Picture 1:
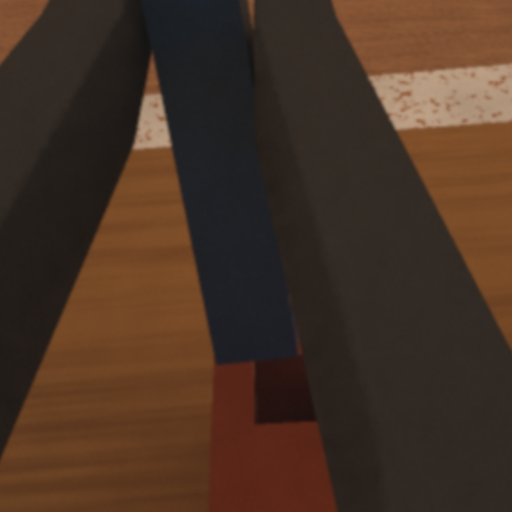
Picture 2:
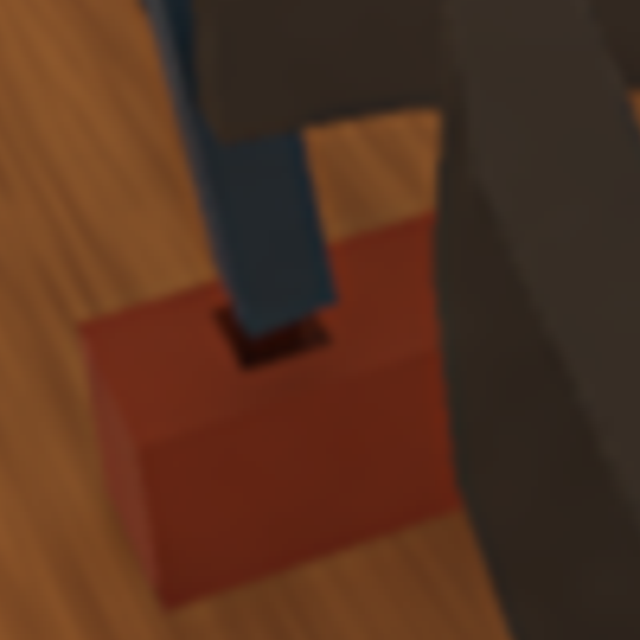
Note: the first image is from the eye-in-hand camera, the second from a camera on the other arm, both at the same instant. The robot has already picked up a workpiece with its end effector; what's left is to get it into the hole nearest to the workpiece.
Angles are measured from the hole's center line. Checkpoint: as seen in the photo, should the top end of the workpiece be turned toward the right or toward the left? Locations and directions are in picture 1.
right
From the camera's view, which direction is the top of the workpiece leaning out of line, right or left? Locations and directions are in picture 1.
Left
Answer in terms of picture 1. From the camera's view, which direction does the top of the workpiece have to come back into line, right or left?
Right
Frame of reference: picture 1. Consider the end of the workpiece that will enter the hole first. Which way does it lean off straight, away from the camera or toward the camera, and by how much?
Toward the camera, 7°
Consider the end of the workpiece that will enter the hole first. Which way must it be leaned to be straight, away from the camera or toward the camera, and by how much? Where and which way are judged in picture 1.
Away from the camera, 7°
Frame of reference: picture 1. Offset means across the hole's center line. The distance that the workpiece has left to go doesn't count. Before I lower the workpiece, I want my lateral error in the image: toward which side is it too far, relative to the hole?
The left.
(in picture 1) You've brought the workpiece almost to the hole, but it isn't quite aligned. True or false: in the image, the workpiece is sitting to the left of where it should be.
True
